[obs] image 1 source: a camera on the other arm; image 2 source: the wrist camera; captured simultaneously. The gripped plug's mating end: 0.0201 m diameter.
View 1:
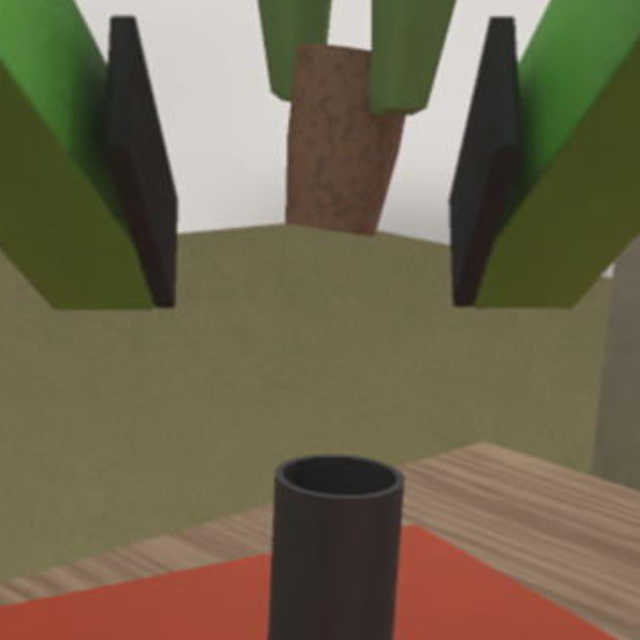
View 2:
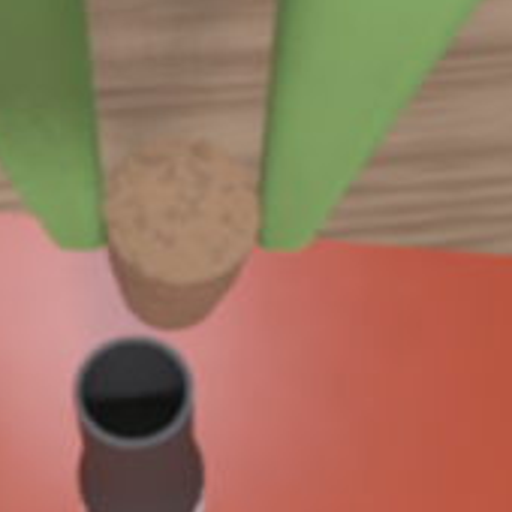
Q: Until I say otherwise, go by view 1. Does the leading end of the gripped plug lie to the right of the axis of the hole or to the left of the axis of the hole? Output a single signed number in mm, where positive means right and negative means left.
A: -4.2
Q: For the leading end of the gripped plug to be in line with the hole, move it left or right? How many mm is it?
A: right, 4.2 mm
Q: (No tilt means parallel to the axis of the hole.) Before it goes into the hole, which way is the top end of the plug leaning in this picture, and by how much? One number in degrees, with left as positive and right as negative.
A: -6°
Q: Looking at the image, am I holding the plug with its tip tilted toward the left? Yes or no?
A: Yes
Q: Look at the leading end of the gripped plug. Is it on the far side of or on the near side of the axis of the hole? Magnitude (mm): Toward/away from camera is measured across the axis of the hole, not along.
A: far side, 6.3 mm
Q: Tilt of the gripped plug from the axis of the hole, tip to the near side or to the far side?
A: near side
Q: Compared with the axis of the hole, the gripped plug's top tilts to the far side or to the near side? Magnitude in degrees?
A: far side, 9°
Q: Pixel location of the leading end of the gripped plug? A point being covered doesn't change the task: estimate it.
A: (329, 230)
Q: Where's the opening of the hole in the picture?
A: (339, 475)
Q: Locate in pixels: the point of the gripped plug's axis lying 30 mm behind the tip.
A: (355, 60)
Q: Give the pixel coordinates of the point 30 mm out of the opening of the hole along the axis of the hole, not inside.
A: (349, 314)
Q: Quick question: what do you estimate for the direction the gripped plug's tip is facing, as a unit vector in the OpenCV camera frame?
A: [-0.15, 0.98, 0.11]
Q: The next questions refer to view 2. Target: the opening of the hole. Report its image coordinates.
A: (133, 389)
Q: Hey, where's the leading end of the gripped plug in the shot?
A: (170, 283)
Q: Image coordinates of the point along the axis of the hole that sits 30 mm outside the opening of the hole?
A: (127, 318)
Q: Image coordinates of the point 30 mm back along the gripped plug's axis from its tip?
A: (181, 210)
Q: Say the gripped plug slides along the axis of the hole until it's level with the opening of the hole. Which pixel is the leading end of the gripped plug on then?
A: (172, 393)
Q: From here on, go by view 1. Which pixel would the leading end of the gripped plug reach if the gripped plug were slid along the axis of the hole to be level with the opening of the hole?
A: (317, 462)
